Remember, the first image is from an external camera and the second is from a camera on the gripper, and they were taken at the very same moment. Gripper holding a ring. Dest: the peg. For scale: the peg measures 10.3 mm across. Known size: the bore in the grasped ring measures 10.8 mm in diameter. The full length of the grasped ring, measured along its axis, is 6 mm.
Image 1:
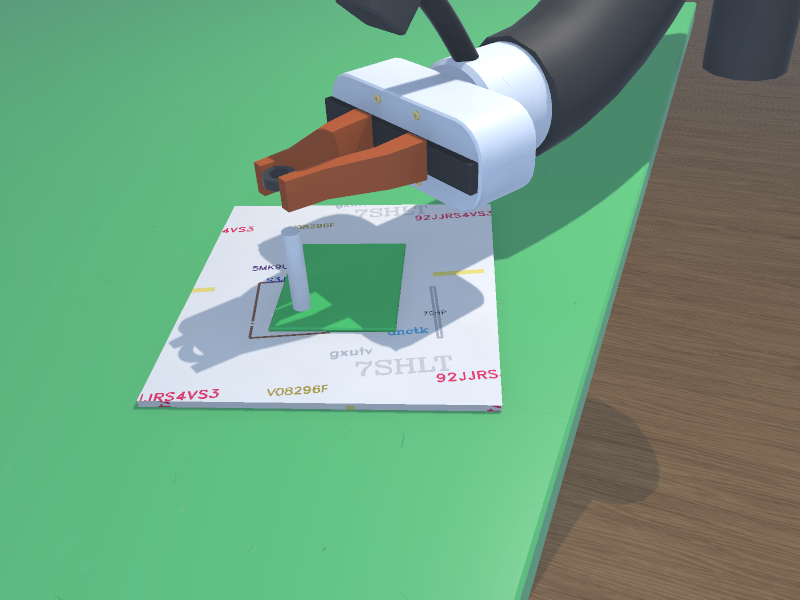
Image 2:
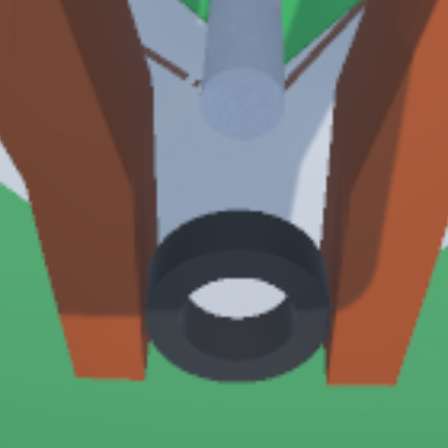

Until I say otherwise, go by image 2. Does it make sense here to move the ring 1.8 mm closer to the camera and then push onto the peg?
Yes. It's already straight, so go ahead.
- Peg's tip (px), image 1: (290, 231)
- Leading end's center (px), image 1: (280, 183)
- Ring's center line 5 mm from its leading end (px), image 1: (279, 175)
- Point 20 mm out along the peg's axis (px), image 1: (285, 198)
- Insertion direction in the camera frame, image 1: [0.05, 0.82, 0.57]
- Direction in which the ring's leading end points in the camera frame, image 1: [0.03, 0.81, 0.59]
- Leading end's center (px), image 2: (237, 278)
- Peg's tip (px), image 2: (242, 104)
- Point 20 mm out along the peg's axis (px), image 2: (239, 206)
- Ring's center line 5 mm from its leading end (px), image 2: (238, 314)
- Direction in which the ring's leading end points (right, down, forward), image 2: [-0.02, -0.64, 0.77]
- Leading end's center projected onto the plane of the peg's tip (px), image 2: (242, 117)
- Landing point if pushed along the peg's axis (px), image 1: (287, 232)
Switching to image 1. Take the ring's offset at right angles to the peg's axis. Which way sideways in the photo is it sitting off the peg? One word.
left
